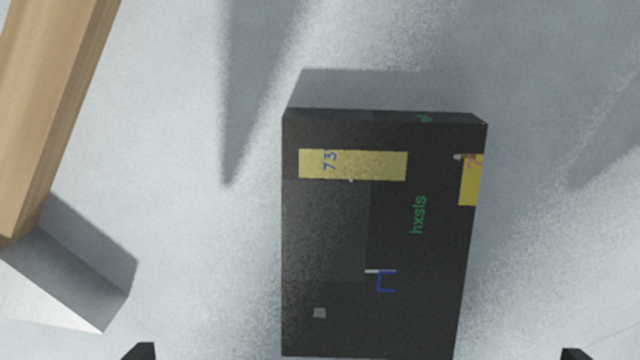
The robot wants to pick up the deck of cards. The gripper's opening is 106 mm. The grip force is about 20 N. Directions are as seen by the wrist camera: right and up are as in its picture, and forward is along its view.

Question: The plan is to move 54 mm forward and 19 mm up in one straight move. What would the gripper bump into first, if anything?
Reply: The table
